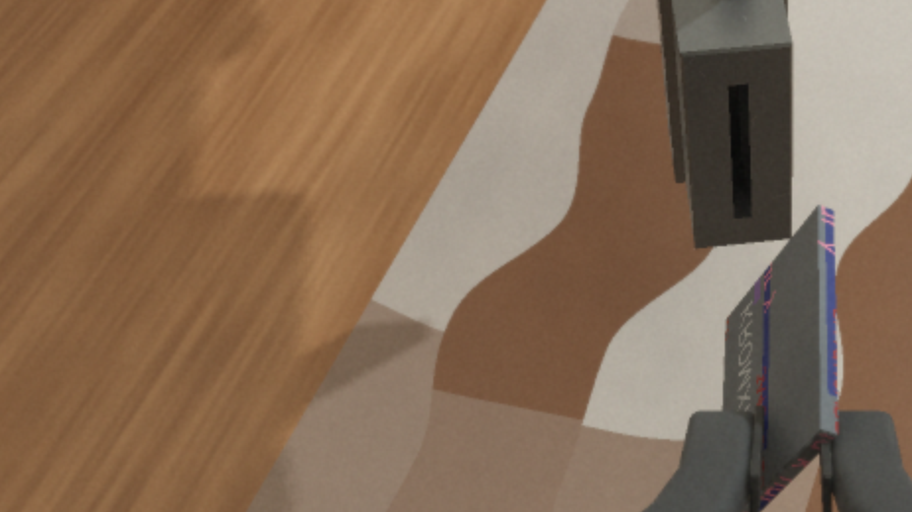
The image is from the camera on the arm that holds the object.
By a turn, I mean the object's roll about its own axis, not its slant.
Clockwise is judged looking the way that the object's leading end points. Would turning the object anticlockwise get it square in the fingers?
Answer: Yes
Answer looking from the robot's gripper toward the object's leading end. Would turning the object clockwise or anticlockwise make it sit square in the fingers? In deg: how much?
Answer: Anticlockwise, 28 degrees
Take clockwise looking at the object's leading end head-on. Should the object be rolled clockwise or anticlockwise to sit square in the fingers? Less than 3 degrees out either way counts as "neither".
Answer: Clockwise
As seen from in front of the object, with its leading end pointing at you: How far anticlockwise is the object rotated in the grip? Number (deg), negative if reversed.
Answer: 28
